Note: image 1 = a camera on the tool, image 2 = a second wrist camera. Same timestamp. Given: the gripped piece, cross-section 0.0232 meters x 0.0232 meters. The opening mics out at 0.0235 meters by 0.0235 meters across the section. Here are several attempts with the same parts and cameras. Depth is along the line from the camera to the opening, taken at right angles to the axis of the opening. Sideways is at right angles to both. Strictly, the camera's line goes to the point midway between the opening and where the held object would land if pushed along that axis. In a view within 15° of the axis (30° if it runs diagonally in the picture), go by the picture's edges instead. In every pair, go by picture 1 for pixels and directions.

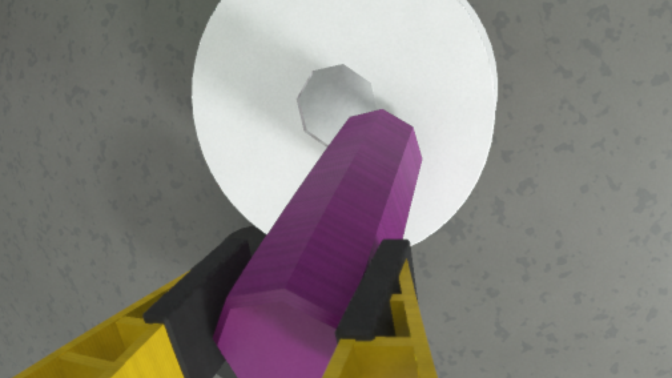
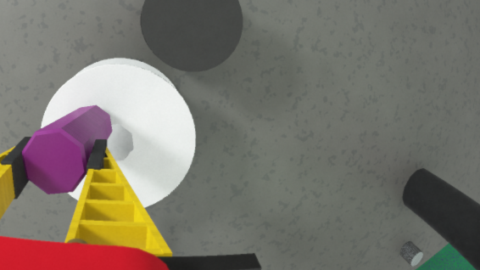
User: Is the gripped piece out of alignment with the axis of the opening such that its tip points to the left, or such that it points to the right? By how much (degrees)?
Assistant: Left, 3°

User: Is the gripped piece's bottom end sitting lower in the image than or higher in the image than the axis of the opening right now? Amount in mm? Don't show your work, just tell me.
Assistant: Lower, 11.6 mm
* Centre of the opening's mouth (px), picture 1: (336, 107)

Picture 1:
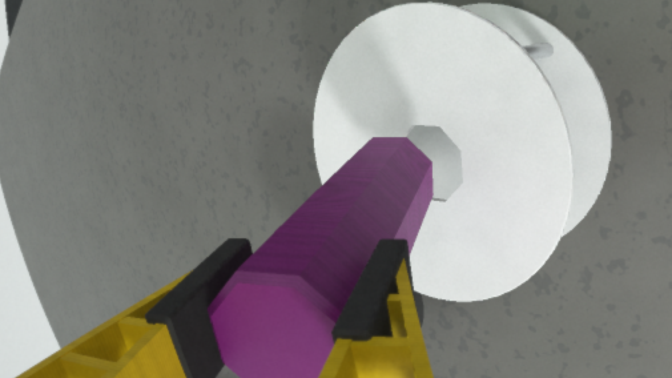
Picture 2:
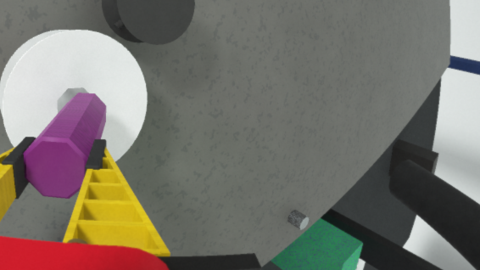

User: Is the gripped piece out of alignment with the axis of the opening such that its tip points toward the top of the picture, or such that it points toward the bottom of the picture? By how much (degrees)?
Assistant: Up, 11°

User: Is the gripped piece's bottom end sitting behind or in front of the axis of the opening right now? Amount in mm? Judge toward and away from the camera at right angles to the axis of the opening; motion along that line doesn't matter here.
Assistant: Behind, 1.8 mm
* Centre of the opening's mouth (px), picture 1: (428, 163)

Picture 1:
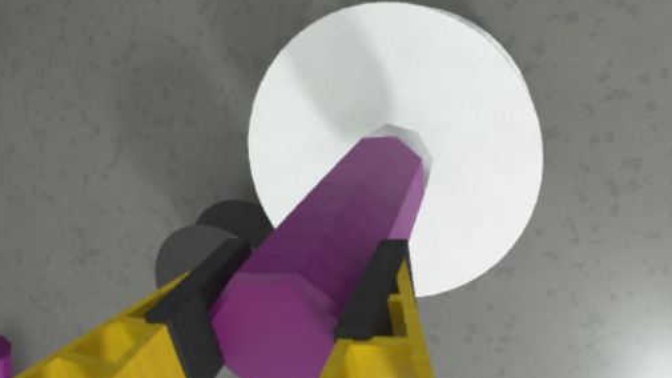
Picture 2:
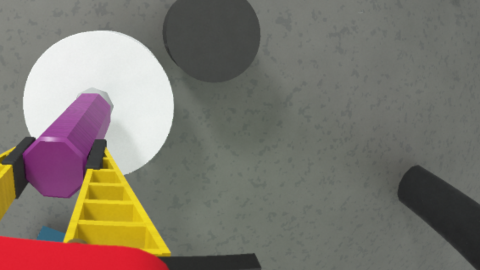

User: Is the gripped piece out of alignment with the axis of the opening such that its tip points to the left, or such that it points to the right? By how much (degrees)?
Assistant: Left, 2°

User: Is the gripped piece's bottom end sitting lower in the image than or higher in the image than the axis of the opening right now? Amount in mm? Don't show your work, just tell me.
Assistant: 0.0 mm
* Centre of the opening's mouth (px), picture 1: (393, 163)

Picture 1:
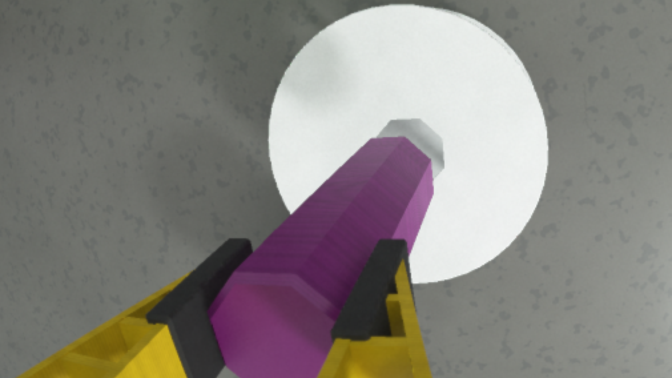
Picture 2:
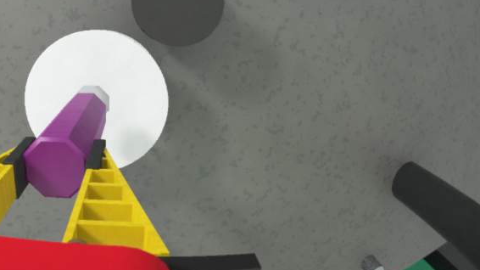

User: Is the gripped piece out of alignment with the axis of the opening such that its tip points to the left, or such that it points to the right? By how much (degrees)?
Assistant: 0°

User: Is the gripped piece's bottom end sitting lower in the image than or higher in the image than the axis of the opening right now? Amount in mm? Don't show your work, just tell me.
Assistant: 0.0 mm
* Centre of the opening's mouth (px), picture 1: (408, 154)
